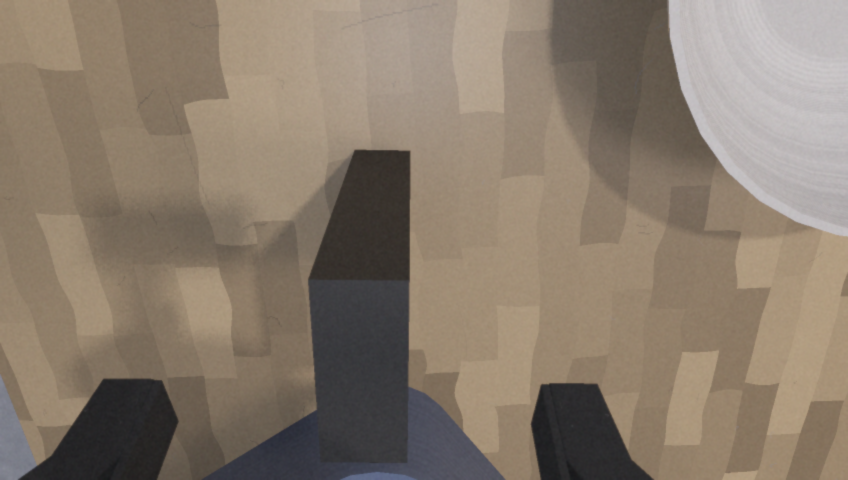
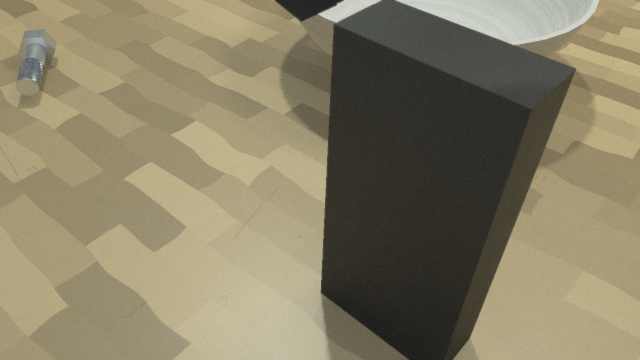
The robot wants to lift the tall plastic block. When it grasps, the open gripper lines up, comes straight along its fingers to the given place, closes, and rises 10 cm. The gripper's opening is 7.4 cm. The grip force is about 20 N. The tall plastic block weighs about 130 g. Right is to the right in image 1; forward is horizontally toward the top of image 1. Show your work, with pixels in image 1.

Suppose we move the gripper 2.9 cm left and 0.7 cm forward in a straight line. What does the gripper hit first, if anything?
Path of the gripper's tip: (355, 401) to (206, 374)
Height above the table: 13.9 cm to 13.9 cm
Nothing is in the way.
Answer: Nothing
